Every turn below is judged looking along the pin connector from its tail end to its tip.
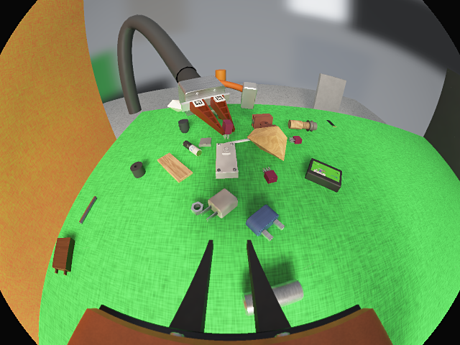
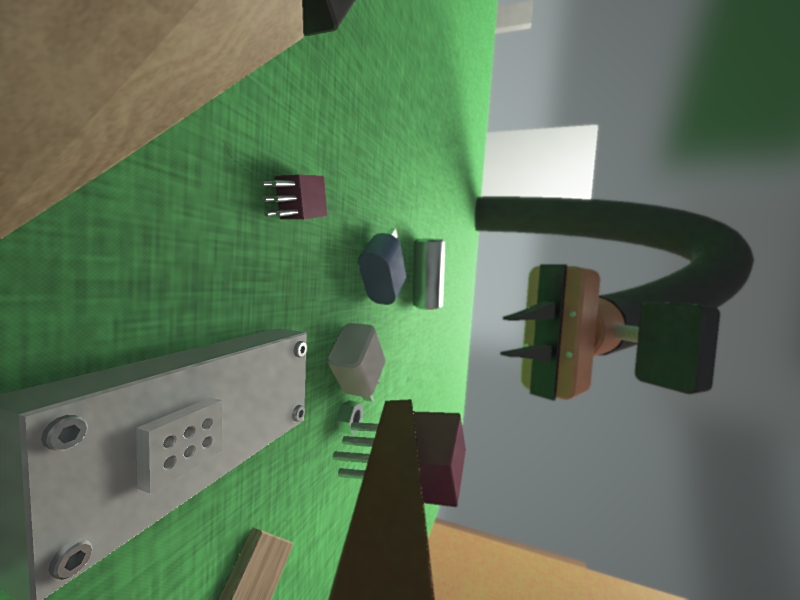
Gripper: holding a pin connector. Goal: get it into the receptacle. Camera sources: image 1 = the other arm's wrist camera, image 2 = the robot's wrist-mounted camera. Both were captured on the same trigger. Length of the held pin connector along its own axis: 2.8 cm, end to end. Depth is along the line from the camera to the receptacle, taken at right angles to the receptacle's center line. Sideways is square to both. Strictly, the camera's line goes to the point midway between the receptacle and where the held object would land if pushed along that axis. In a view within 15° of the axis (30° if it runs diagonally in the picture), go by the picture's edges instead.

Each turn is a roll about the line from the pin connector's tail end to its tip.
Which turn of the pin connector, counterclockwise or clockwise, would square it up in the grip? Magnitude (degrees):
12° counterclockwise
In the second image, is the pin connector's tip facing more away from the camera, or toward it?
away
